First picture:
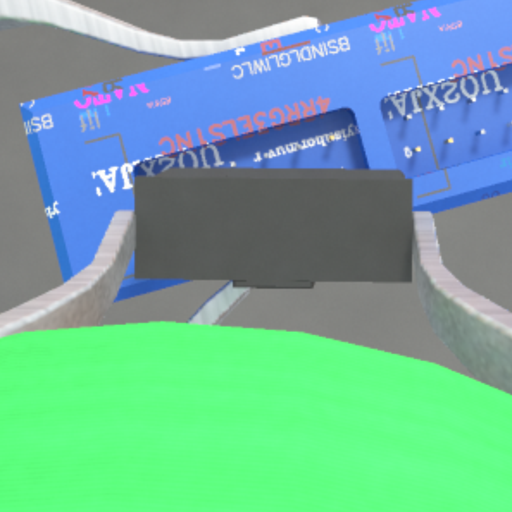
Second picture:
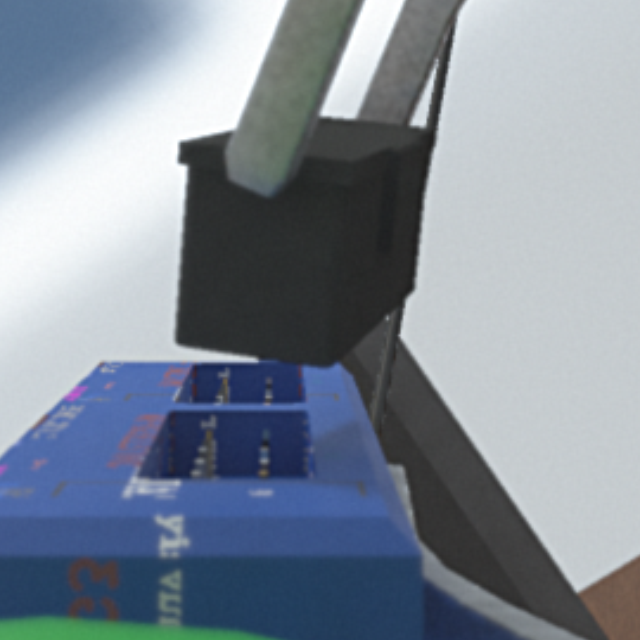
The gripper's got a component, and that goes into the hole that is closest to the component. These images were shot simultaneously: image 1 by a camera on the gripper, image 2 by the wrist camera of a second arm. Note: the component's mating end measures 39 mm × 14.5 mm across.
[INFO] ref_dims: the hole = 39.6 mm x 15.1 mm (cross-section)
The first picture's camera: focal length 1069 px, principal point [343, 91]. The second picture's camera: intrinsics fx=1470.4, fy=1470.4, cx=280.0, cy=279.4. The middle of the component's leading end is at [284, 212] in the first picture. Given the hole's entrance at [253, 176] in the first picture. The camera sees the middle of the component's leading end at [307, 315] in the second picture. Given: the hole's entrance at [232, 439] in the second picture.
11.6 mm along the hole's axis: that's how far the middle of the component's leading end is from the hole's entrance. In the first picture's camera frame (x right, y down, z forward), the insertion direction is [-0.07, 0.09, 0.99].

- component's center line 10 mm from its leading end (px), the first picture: [278, 221]
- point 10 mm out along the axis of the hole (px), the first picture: [252, 175]
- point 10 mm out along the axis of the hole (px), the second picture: [232, 335]
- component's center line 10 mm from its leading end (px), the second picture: [316, 214]
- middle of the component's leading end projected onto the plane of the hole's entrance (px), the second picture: [307, 433]
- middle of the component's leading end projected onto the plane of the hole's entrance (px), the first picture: [283, 211]
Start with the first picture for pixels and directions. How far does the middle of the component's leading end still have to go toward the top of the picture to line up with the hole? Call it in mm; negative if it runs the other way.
6.0
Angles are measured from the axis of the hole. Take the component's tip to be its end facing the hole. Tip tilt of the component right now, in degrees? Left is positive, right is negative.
-6.2°
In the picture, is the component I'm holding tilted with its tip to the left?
No
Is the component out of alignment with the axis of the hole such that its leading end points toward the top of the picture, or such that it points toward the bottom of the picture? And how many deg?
up, 6.8°
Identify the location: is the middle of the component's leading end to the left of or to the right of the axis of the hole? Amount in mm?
right, 5.2 mm
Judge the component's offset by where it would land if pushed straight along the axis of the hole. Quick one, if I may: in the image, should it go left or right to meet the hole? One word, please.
left
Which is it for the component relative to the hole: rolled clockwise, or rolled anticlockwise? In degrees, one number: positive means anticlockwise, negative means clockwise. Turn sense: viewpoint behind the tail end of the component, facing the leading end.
-15.4
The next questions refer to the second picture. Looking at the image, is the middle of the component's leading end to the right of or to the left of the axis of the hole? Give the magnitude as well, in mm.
right, 7.2 mm
